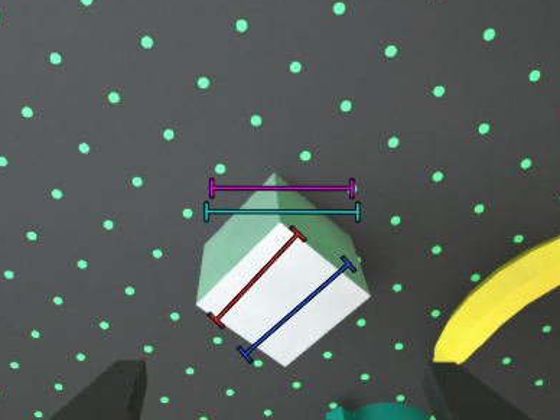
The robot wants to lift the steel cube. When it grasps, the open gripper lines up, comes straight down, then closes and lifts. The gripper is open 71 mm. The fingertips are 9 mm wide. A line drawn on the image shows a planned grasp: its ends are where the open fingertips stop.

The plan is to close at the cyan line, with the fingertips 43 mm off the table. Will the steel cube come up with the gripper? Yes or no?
No
